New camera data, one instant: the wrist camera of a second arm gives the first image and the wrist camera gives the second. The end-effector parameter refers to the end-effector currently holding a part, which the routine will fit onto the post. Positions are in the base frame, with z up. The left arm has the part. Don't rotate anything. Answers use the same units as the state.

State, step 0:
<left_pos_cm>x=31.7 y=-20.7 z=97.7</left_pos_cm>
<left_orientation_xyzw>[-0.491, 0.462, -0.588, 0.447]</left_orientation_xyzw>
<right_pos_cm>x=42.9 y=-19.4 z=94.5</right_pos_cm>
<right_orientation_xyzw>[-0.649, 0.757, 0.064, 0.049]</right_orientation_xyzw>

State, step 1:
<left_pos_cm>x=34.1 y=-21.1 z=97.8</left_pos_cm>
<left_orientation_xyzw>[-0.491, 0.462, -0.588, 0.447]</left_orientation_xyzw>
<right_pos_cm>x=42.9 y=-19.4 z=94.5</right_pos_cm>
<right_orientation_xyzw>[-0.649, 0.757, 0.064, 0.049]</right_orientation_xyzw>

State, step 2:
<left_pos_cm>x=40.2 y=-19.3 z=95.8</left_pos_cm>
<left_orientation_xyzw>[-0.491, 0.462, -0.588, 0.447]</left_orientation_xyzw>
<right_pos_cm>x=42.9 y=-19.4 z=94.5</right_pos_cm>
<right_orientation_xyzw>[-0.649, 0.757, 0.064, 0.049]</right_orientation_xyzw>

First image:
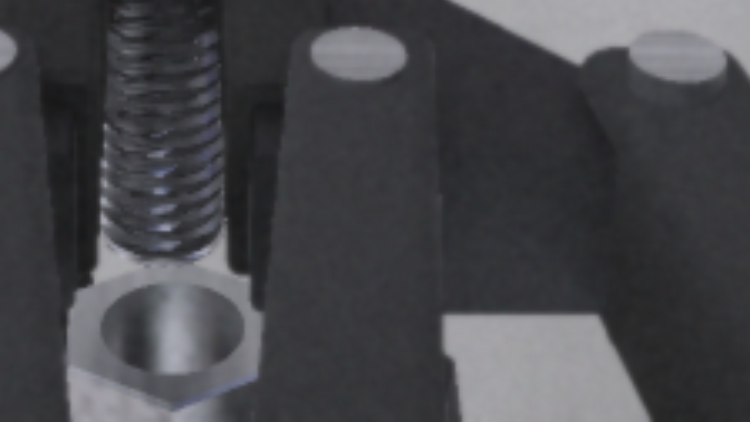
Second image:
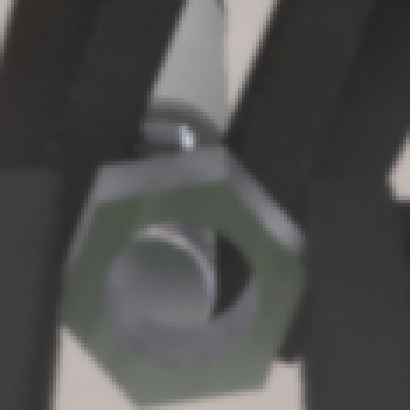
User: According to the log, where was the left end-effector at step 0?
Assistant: x=31.7 y=-20.7 z=97.7
